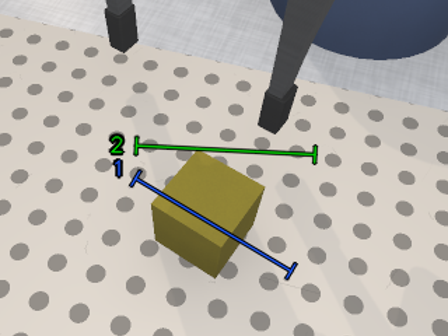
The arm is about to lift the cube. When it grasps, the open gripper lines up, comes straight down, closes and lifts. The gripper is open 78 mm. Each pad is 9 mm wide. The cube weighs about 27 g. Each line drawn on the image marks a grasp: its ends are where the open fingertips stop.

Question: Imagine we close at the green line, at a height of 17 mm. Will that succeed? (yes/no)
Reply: no
